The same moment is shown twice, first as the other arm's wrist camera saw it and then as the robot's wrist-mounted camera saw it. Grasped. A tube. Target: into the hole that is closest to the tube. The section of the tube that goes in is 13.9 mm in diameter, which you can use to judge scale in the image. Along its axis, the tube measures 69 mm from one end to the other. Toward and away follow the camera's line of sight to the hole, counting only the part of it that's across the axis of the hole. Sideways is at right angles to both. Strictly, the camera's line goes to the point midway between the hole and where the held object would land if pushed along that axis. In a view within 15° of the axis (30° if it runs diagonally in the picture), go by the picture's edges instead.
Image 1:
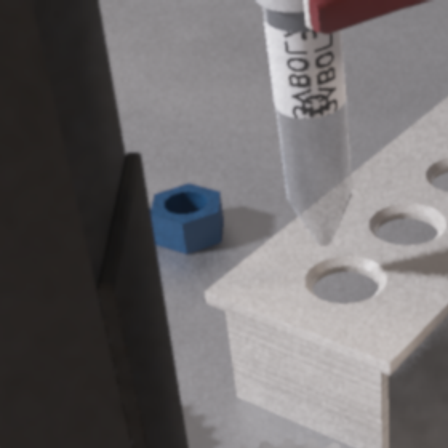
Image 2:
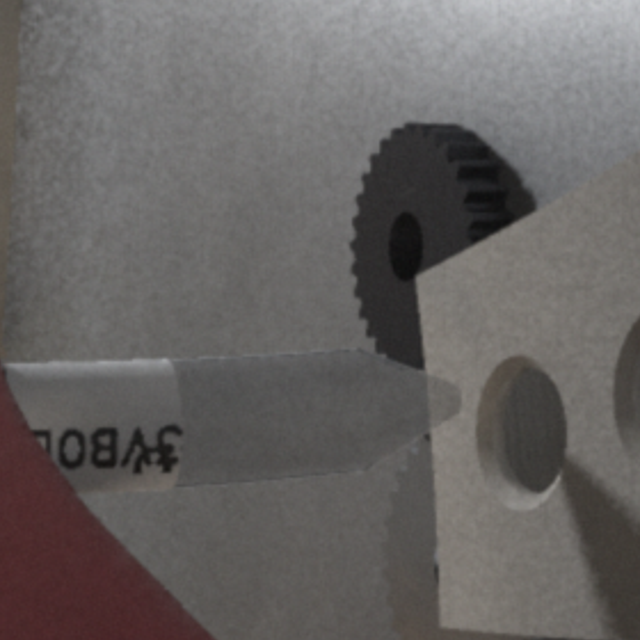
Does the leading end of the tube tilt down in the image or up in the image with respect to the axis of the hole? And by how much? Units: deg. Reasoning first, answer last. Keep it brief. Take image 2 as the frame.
Leading end at [455, 399]
30 mm back along its center line: [205, 422]
If it were straight, that would be at [212, 415]
The difference has a component of 6.0 px down in the image
At about 9.38 px/mm, that's 6.0 / 9.38 = 0.6 mm
Its rear end leans asin(0.6 / 30) = 1° that way, so its leading end points up in the image
Answer: up, 1 deg
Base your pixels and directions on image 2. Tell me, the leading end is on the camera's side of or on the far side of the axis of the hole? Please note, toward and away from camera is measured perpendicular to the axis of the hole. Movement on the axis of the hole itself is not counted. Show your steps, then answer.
Image 2: leading end at [455, 399], hole at [518, 433]
Image 1: leading end at [324, 241], hole at [345, 279]
Let g be the gap along the axis, d the offset away from image 2's camera, and s the offset downward in image 2
s ≈ -4.8 mm
In image 2 it looks 7.2 mm out along the axis: 0.8 g + 0.6 d + 0.01 s = 7.2
In image 1 it looks 8.3 mm out along the axis: 0.82 g - 0.44 d - 0.36 s = 8.3
Solving: g = 8.5 mm, d = 0.8 mm
Answer: far side
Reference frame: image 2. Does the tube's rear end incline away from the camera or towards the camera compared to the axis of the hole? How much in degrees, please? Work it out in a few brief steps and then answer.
Leading end at [455, 399]
30 mm back along its center line: [205, 422]
If it were straight, that would be at [212, 415]
The difference has a component of 7.8 px away from the camera
At about 3.14 px/mm, that's 7.8 / 3.14 = 2.5 mm
Its rear end leans asin(2.5 / 30) = 5° that way, so its leading end points towards the camera
Answer: away, 5 deg
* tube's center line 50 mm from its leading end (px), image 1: [302, 20]
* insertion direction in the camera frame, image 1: [0.04, 0.70, 0.71]
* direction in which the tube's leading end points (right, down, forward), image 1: [0.07, 0.64, 0.76]
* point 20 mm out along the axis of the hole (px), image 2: [373, 450]
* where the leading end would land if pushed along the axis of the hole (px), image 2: [512, 393]
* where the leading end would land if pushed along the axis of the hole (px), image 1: [326, 273]
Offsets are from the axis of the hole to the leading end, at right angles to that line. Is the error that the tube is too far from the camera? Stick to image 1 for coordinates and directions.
Yes
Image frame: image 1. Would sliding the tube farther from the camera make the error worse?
Yes
